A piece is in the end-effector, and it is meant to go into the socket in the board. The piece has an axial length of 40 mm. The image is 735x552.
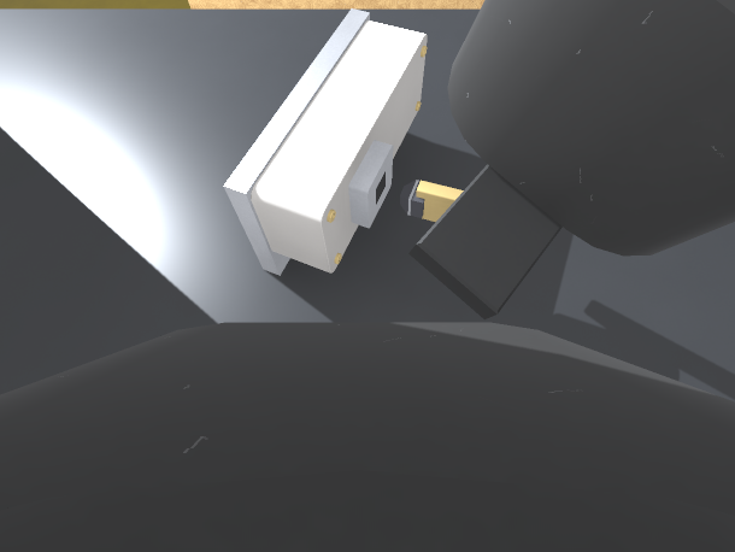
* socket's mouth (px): (380, 188)
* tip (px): (401, 194)
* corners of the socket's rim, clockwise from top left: (385, 170), (385, 186), (375, 205), (375, 189)
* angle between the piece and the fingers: 73°
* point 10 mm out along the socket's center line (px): (407, 196)
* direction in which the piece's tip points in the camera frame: [-0.93, -0.28, 0.25]
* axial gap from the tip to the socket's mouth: 8 mm
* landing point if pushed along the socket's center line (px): (380, 188)
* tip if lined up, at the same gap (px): (401, 195)
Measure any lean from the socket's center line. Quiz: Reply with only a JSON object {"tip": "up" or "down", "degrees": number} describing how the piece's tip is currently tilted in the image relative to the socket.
{"tip": "down", "degrees": 4}
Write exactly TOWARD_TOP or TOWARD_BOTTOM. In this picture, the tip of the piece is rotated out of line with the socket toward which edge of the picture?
TOWARD_BOTTOM
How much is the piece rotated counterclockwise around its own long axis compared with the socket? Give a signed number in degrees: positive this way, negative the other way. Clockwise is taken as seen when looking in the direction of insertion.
0
